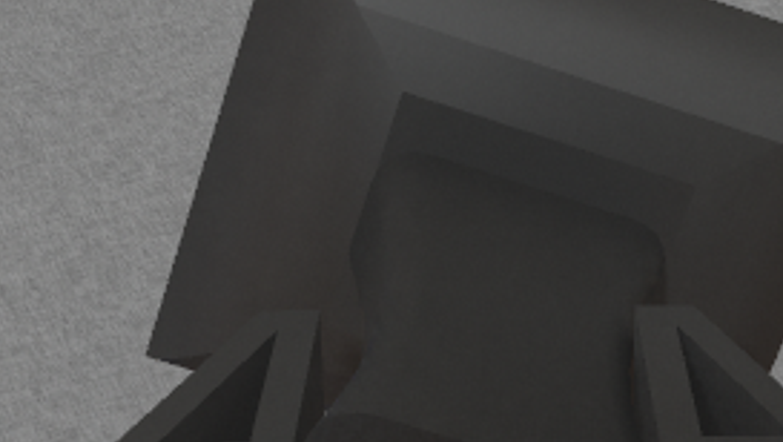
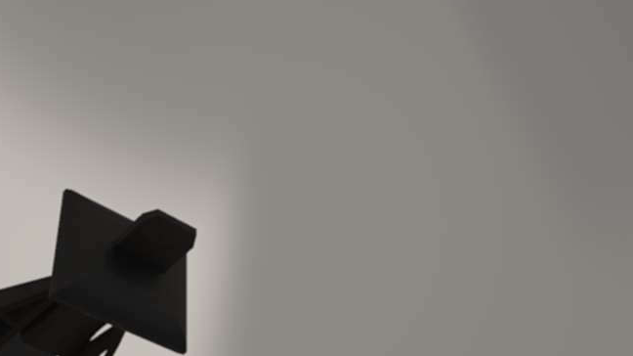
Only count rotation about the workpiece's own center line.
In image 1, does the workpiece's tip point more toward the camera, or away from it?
Away
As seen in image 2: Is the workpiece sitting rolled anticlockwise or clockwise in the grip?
Anticlockwise
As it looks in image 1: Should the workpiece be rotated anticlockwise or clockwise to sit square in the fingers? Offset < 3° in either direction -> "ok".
Anticlockwise
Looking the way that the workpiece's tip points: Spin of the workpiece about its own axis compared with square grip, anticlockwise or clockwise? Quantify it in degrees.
19° clockwise
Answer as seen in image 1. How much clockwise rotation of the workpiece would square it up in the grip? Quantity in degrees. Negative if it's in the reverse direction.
-19
